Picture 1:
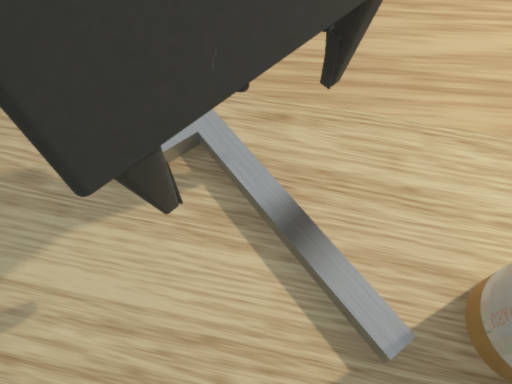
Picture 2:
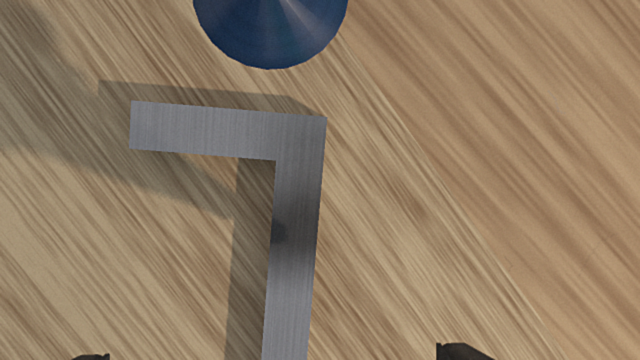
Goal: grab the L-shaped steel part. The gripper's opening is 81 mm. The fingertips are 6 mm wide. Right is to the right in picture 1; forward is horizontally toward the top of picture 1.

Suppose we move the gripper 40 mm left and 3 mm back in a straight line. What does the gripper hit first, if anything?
Nothing
